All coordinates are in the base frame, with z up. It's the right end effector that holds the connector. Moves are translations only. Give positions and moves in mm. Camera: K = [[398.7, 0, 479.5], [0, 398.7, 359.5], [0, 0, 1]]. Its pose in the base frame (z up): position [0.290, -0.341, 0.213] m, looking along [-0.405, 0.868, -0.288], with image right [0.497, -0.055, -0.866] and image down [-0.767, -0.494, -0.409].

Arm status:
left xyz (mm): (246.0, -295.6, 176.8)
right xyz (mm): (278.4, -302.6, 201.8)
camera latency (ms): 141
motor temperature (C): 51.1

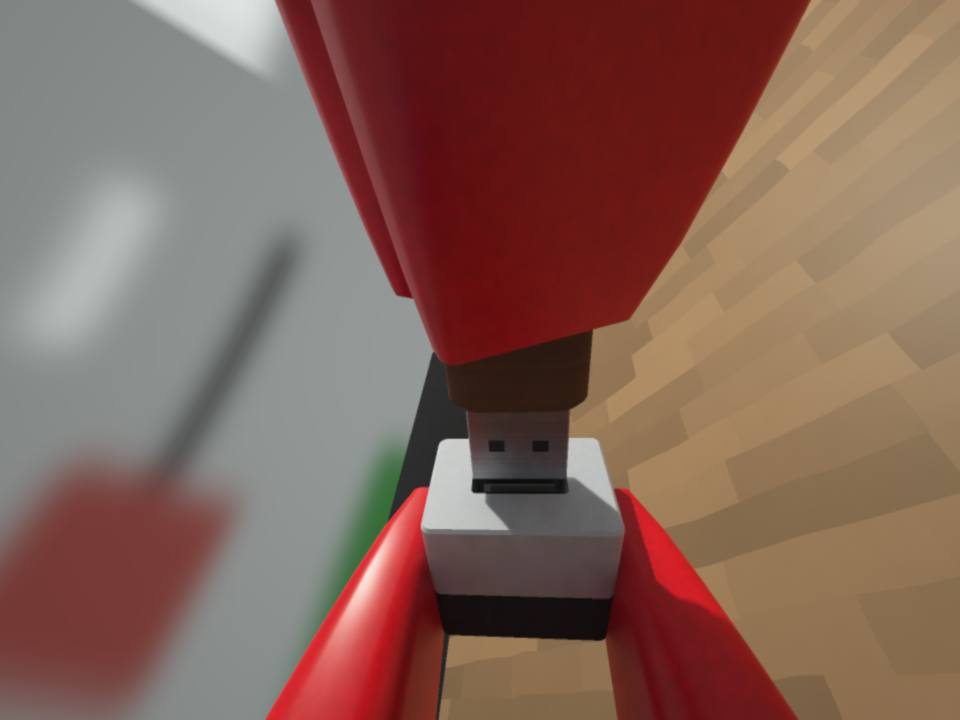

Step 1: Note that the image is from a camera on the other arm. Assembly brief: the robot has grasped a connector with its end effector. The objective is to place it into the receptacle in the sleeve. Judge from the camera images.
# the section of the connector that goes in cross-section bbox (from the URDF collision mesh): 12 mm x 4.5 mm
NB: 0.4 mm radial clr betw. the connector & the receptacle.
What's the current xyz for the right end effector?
(278.4, -302.6, 201.8)
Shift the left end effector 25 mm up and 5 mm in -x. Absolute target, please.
(241.0, -295.6, 201.8)
